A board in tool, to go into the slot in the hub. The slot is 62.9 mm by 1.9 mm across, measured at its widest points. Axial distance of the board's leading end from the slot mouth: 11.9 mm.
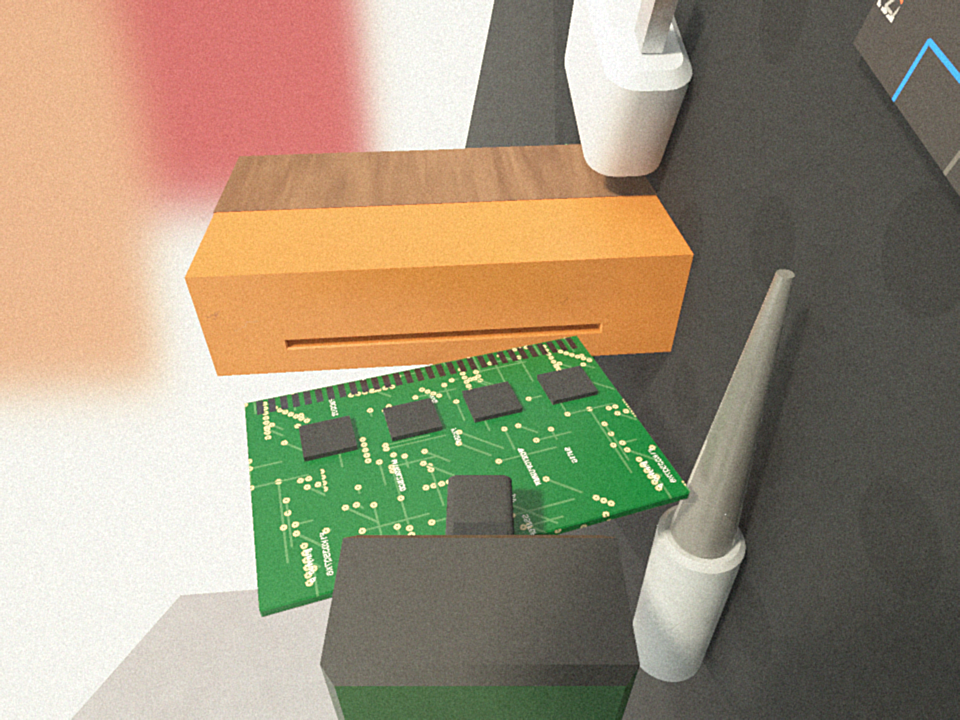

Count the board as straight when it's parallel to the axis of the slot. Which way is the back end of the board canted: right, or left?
It's canted right.
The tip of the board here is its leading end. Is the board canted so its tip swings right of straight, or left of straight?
Left
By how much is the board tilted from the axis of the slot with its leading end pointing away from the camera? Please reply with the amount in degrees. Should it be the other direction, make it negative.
1
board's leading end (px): [420, 369]
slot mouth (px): [446, 336]
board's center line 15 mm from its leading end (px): [442, 423]
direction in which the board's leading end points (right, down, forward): [-0.31, -0.60, 0.74]
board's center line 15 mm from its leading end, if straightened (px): [422, 428]
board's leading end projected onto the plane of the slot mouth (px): [419, 330]
